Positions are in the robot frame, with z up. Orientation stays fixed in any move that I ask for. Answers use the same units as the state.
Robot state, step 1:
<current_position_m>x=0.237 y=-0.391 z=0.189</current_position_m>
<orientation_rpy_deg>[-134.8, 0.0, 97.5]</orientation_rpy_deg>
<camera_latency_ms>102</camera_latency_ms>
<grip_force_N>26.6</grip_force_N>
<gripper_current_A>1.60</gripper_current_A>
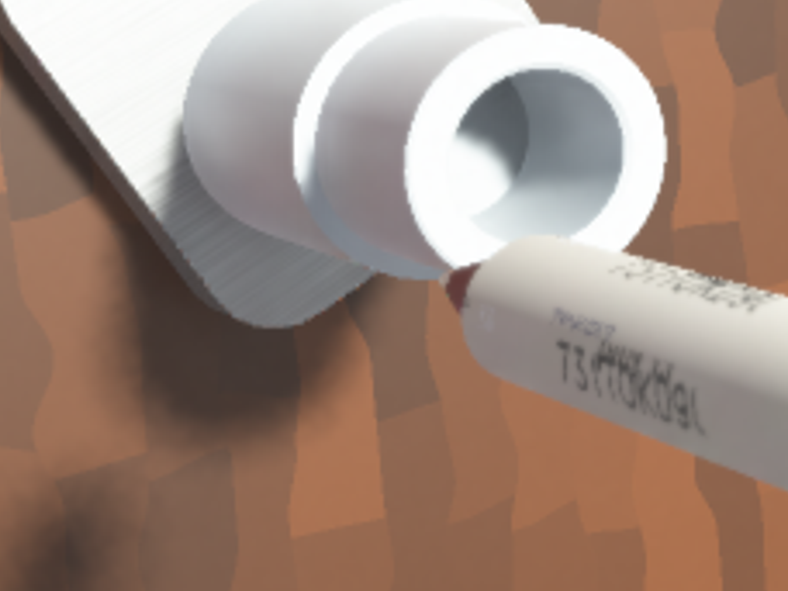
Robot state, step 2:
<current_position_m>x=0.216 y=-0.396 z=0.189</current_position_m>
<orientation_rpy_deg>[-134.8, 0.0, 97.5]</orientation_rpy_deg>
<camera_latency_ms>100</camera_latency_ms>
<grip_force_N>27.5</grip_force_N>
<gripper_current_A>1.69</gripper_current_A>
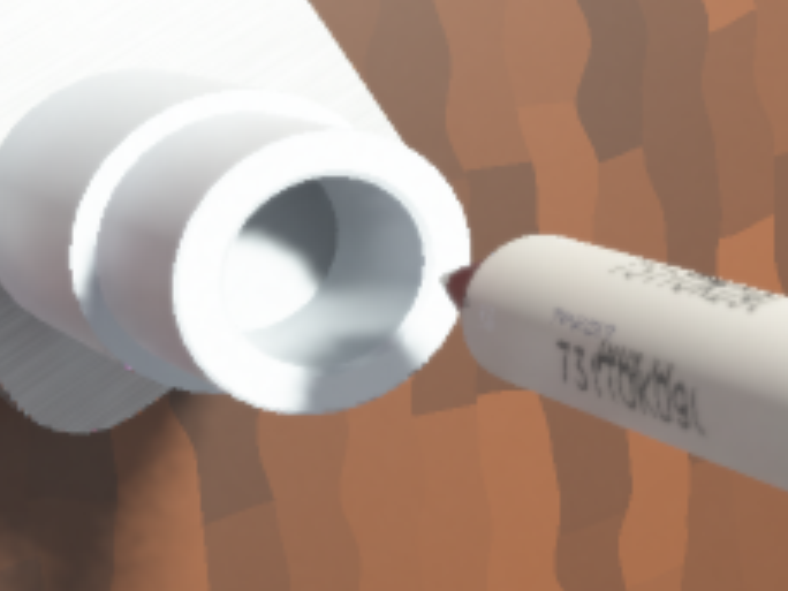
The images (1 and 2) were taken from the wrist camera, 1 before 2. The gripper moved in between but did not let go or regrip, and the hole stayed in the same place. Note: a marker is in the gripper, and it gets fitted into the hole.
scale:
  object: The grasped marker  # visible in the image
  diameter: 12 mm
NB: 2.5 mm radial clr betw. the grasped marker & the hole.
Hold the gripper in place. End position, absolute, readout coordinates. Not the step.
x=0.216 y=-0.396 z=0.189
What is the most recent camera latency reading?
100 ms
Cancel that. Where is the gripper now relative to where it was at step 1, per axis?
x=-0.021 y=-0.005 z=0.000
